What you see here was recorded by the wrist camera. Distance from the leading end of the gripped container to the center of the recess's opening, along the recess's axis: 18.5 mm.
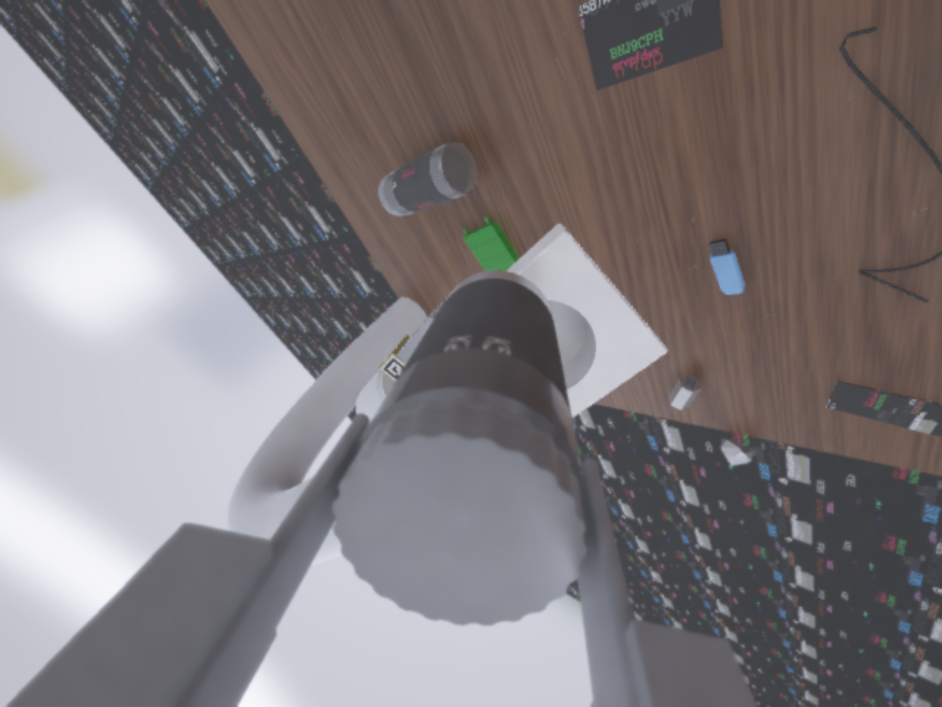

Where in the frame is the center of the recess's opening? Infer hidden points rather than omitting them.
(543, 349)
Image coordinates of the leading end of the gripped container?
(496, 325)
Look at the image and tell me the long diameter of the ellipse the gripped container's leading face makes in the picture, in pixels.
103 px
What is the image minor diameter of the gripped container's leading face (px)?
97 px
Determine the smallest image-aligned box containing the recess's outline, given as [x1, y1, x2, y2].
[492, 300, 596, 394]
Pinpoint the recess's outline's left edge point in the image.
(492, 348)
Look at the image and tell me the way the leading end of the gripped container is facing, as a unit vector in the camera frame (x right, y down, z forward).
[0.12, -0.40, 0.91]
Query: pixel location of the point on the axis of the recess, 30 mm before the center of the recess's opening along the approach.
(545, 375)
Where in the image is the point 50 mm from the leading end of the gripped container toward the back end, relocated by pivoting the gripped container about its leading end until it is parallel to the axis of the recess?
(487, 372)
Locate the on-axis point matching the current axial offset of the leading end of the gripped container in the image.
(544, 365)
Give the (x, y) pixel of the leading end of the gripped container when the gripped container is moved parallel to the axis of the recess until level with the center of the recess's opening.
(498, 312)
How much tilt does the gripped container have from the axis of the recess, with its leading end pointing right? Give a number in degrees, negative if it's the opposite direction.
0.0
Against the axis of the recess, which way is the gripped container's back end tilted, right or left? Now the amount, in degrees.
0.0 degrees
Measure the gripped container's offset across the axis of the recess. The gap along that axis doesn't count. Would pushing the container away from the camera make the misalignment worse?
No
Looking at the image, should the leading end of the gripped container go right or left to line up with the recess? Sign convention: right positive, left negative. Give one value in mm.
23
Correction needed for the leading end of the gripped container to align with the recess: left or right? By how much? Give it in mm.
right, 23 mm
